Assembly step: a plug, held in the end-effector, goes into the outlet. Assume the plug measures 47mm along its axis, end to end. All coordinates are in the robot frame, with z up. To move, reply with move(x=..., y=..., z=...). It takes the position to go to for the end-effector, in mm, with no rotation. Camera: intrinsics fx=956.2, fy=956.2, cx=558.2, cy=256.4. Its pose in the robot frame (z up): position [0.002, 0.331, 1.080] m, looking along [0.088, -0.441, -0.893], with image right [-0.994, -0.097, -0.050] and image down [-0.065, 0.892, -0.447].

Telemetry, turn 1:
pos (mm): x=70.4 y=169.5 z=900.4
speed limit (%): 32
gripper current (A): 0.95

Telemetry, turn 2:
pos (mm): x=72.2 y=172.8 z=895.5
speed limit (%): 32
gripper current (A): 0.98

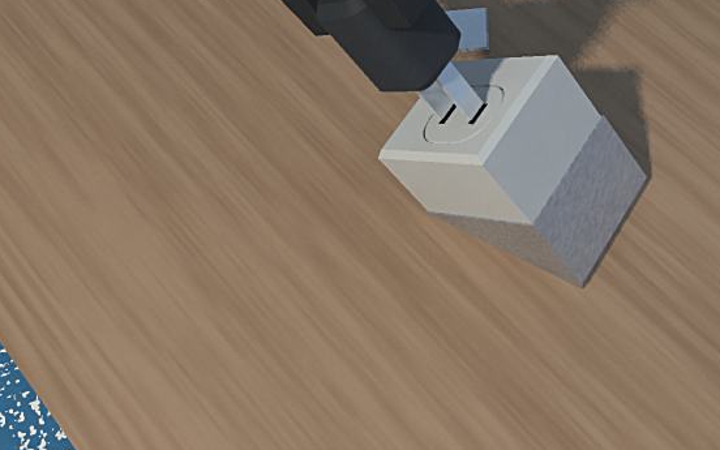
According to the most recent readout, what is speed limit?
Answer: 32%
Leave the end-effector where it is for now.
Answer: move(x=72.2, y=172.8, z=895.5)
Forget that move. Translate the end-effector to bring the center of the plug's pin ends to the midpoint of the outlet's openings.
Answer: move(x=71.9, y=172.9, z=895.0)
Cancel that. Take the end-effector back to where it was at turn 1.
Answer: move(x=70.4, y=169.5, z=900.4)
